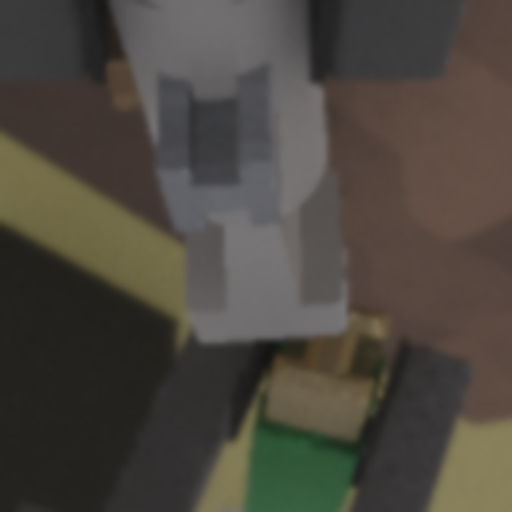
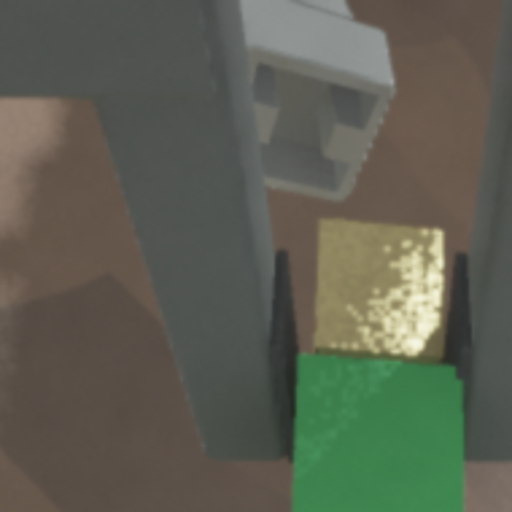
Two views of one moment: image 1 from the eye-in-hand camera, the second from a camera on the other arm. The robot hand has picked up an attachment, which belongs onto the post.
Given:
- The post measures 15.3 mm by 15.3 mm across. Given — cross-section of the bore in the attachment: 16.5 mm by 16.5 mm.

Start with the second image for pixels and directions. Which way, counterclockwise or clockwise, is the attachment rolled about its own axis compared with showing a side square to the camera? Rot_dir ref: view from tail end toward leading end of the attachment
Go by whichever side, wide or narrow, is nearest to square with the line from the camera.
Counterclockwise
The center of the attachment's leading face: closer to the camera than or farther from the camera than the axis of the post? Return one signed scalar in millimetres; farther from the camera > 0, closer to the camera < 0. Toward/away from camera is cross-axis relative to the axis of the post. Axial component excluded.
-1
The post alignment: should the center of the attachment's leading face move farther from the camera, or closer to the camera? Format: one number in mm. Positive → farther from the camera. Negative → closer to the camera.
1
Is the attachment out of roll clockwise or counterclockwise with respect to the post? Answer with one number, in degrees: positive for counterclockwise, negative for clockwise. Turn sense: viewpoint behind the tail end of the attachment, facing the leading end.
16
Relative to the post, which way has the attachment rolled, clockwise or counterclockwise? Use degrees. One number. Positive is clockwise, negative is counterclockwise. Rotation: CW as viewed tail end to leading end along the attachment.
-16
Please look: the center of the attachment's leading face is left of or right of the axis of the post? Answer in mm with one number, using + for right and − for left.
-10
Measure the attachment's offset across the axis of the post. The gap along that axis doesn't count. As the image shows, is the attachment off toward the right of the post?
No
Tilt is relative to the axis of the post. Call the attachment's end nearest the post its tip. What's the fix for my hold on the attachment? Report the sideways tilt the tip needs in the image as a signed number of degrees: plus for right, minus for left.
-9°
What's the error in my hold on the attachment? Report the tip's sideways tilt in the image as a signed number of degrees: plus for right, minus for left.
9°
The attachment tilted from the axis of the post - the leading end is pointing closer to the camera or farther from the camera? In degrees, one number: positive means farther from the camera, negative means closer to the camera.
0
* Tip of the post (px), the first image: [332, 341]
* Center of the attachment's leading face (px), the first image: [270, 272]
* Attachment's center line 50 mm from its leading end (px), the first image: [218, 24]
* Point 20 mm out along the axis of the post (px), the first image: [346, 283]
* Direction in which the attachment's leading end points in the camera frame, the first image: [0.12, 0.40, 0.91]
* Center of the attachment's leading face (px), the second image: [302, 133]
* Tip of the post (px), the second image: [375, 255]
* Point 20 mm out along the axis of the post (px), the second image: [377, 133]
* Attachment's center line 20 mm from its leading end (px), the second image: [285, 18]
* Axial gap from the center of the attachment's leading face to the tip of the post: 18 mm
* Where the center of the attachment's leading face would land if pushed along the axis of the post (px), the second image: [297, 246]
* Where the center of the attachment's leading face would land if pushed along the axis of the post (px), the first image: [264, 326]
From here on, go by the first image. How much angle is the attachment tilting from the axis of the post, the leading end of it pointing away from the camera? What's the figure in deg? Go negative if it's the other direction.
-1
